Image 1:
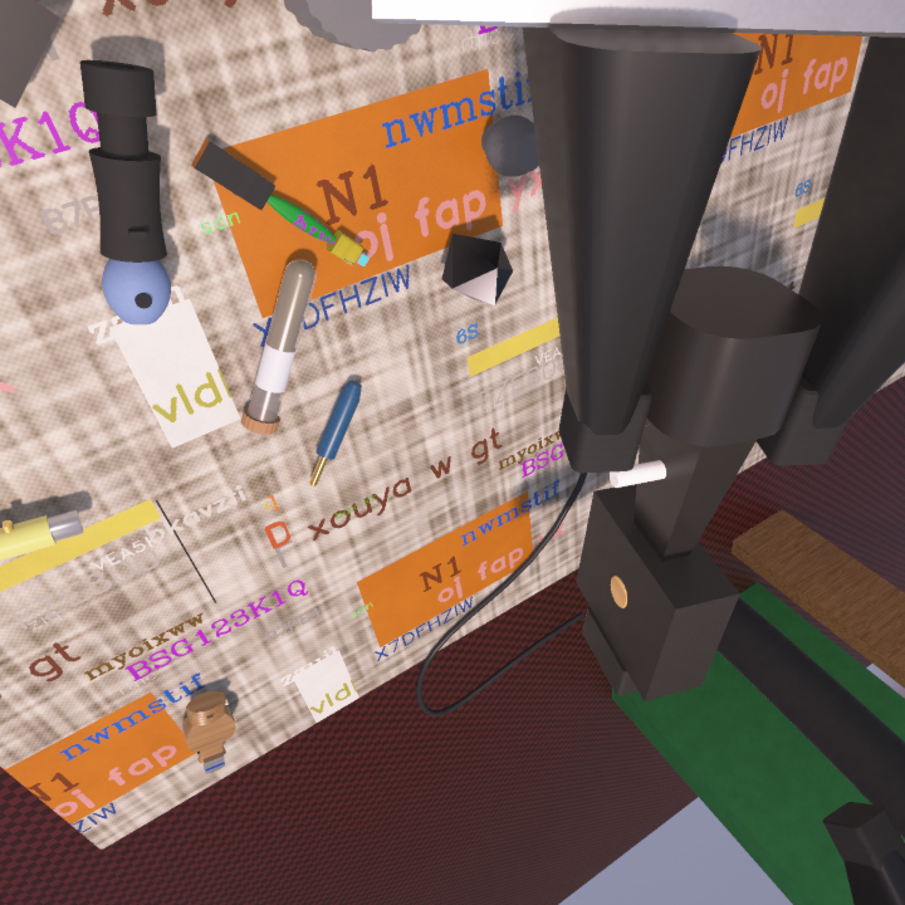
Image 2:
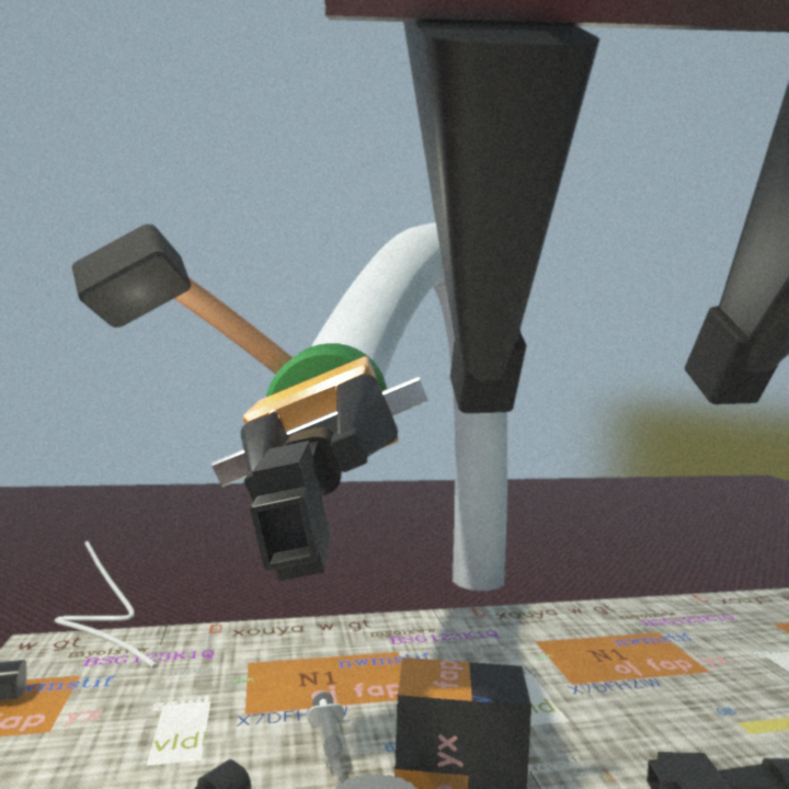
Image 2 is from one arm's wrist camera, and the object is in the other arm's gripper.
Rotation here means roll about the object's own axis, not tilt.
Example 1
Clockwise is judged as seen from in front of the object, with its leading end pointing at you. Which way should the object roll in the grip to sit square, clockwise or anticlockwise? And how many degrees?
anticlockwise, 11.3 degrees
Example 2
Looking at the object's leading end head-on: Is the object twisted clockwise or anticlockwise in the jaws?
clockwise
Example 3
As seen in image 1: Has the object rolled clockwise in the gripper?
no
